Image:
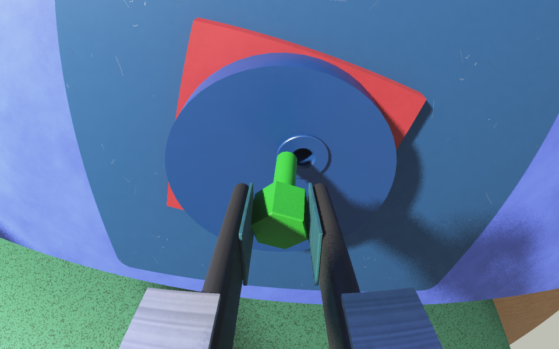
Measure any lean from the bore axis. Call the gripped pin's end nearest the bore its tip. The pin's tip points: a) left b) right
b

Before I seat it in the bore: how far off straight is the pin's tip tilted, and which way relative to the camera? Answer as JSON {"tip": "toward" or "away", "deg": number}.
{"tip": "toward", "deg": 3}

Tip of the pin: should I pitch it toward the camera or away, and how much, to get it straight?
Away, 3°

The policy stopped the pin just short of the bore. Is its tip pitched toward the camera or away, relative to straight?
Its tip is pitched toward the camera.

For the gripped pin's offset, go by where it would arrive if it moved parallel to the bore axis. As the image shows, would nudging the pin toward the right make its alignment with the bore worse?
No

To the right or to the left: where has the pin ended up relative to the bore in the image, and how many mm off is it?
To the left, 7 mm

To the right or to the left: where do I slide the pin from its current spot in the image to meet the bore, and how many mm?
To the right, 7 mm

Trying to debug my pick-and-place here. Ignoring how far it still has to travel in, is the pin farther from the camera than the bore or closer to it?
Closer

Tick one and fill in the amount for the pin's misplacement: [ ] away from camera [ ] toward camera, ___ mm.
Toward camera, 3 mm
